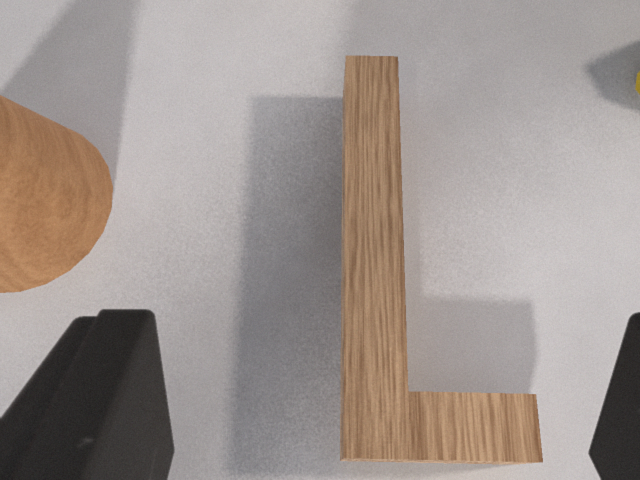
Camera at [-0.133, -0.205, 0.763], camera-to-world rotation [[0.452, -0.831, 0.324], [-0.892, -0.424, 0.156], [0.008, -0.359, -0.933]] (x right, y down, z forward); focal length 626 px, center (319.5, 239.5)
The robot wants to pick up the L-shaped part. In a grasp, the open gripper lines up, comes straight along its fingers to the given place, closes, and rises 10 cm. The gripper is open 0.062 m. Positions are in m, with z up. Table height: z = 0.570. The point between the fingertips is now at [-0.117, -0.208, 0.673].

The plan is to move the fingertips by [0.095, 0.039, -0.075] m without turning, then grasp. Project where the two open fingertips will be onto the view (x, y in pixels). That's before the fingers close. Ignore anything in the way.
[273, 86] and [472, 87]

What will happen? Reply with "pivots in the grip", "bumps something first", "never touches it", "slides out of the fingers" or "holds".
holds

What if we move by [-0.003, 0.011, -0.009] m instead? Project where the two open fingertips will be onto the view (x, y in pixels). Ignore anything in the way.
[107, 378] and [504, 380]

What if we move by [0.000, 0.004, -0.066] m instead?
[214, 417] and [471, 418]
